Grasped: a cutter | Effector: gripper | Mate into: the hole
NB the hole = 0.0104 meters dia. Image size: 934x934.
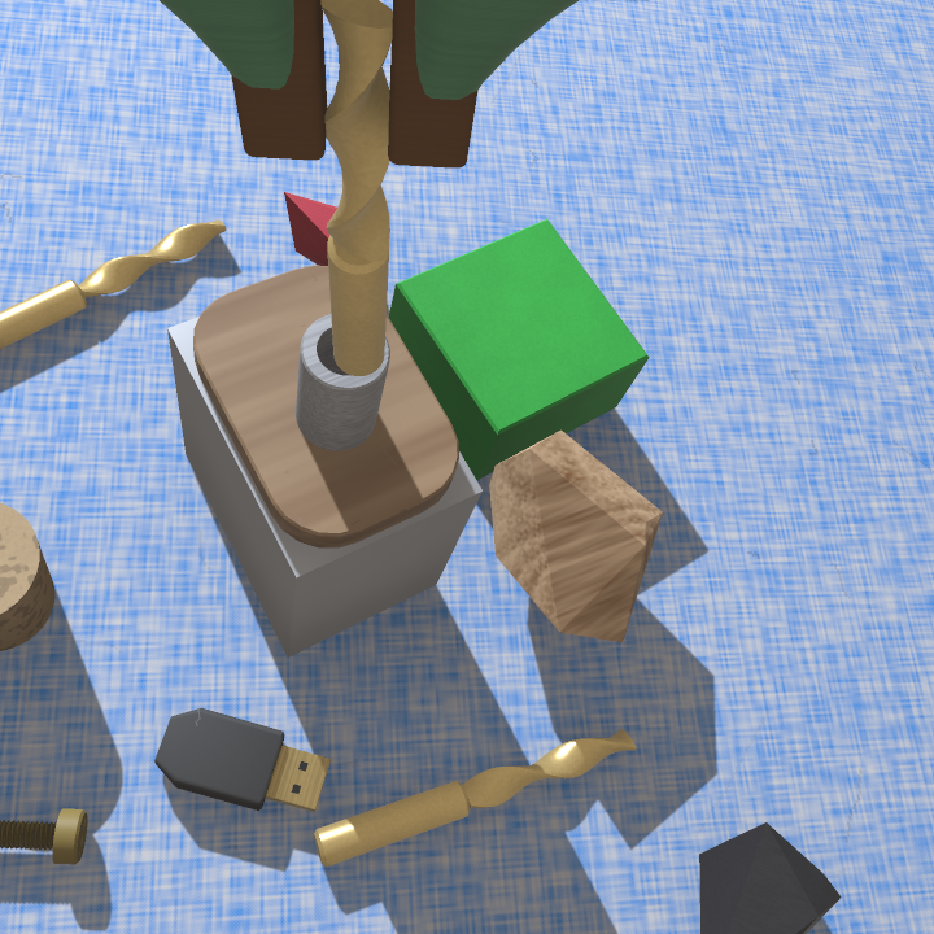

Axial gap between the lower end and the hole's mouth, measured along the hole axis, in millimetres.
8 mm
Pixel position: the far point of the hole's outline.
[349, 325]
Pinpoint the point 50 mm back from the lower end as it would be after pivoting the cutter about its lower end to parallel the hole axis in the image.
[393, 158]
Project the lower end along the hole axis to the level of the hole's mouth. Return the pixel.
[355, 377]
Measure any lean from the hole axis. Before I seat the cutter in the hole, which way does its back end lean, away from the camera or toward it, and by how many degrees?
Toward the camera, by 6 degrees.
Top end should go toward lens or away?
away
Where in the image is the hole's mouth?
[345, 349]
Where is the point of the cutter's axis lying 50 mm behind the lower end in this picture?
[357, 184]
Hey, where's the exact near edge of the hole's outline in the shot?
[341, 375]
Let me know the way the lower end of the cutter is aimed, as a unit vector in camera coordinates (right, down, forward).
[-0.10, 0.33, 0.94]
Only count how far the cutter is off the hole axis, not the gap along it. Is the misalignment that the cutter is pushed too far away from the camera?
No
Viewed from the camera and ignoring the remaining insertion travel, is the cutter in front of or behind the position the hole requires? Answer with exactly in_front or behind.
in_front
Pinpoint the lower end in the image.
[359, 355]
